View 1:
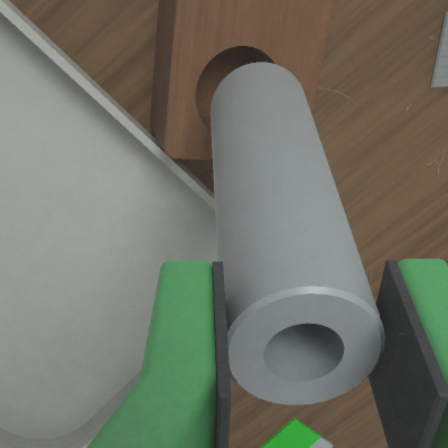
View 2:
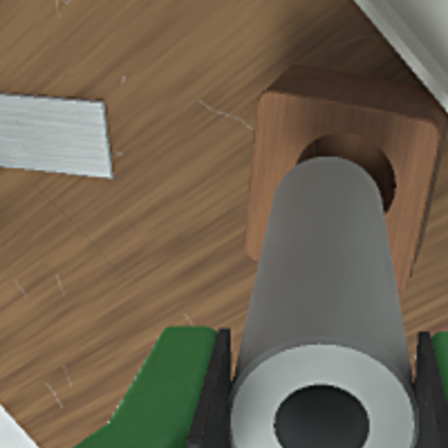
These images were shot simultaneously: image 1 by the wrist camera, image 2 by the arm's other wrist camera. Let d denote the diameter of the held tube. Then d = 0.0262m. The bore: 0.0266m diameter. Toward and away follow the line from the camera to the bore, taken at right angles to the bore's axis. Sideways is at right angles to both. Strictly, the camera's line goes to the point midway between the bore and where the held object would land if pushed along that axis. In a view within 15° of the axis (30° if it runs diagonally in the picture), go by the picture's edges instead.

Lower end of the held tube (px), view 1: (258, 111)
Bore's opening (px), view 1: (238, 94)
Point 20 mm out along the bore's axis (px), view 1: (260, 113)
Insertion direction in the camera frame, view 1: [-0.23, -0.55, 0.80]
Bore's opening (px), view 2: (343, 183)
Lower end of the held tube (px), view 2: (326, 210)
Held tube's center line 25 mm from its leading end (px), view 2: (325, 246)
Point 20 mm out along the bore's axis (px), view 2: (324, 215)
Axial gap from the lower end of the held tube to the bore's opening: 17.8 mm
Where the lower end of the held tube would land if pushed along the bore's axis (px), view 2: (343, 182)
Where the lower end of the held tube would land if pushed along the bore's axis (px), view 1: (239, 94)

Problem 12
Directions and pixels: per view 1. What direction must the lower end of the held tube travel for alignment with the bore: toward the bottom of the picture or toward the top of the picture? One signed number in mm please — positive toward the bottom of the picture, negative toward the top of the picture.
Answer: -0.1

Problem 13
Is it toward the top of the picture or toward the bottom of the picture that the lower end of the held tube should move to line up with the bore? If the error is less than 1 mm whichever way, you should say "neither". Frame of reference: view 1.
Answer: neither

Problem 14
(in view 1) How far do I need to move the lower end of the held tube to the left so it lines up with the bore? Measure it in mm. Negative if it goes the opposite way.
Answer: 0.0

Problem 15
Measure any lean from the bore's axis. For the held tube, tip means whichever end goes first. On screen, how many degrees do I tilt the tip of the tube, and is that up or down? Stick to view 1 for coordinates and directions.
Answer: 7°, down

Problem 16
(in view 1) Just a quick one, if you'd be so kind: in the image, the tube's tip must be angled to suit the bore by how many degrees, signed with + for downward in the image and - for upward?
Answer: +7°

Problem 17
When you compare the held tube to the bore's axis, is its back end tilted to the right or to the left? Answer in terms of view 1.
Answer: Left

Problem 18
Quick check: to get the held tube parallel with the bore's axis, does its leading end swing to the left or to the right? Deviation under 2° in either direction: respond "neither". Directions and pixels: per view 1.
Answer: Left
